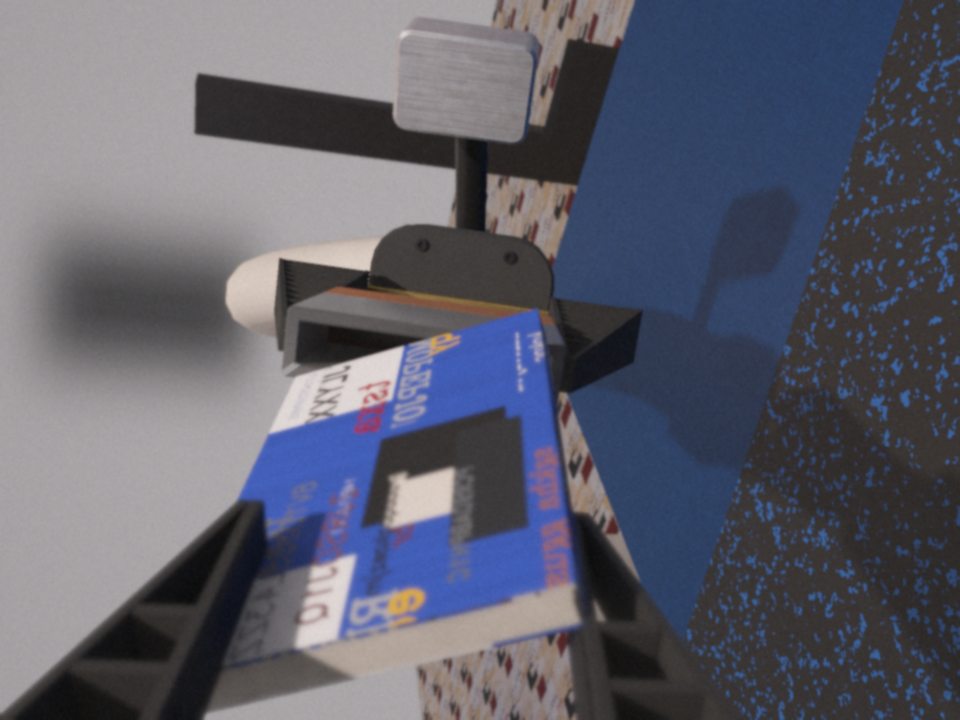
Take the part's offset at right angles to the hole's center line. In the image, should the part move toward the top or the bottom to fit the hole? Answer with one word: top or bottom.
bottom
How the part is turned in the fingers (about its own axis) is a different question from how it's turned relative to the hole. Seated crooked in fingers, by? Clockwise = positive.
-19.5°
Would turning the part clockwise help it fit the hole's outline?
Yes.
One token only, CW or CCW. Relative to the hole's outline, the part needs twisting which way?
CW
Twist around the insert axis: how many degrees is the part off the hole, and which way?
25.0°, counterclockwise
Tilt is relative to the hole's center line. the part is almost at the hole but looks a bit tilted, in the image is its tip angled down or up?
its tip is angled up.
